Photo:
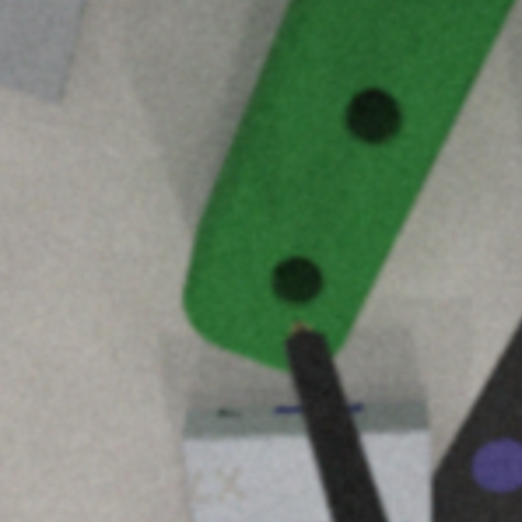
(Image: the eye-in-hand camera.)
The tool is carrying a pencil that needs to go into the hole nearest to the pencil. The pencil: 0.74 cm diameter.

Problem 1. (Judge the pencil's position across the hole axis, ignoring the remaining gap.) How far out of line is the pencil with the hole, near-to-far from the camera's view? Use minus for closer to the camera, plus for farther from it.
+3 mm
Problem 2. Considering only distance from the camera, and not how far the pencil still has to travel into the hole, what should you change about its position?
Move it closer to the camera
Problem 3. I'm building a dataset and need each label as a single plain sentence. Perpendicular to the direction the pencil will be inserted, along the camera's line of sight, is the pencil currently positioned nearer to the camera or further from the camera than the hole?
It is positioned further from the camera.
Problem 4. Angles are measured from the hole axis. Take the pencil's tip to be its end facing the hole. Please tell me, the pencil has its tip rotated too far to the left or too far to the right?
Too far to the left.
